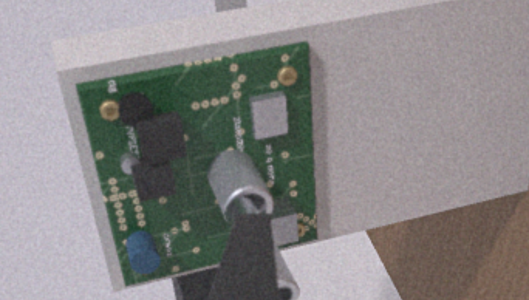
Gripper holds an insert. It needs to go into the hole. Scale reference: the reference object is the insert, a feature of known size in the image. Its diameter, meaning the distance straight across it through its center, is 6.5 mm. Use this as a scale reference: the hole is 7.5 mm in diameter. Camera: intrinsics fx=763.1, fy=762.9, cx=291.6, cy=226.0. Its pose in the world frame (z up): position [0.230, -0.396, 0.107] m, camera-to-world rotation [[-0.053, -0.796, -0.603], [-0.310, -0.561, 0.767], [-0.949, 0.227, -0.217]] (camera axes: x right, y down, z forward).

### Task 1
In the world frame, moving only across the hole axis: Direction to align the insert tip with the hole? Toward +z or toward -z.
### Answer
-z
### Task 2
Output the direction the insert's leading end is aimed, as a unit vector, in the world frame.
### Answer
[-0.05, 1.00, 0.00]
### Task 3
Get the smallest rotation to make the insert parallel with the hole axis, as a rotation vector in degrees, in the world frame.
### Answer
[0, 0, -3]
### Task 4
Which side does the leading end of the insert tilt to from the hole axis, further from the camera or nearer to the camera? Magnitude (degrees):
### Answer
3° further
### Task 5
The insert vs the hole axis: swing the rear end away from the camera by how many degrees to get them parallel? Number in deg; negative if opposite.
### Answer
3
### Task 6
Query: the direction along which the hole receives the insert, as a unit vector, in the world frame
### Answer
[0.00, 1.00, 0.00]
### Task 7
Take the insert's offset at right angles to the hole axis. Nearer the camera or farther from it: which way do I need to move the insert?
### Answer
Farther from it.
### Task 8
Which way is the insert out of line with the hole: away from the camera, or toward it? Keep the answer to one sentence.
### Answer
It is out of line toward the camera.
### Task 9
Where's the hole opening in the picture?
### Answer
(249, 209)
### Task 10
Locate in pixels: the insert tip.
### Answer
(240, 211)
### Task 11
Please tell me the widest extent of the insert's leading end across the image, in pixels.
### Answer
32
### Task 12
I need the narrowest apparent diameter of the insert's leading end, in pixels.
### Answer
26
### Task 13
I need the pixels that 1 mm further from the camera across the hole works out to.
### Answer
3.9
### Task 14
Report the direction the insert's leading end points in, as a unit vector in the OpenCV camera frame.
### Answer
[-0.30, -0.52, 0.80]
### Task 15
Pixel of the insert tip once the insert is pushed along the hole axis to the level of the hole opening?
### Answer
(238, 207)
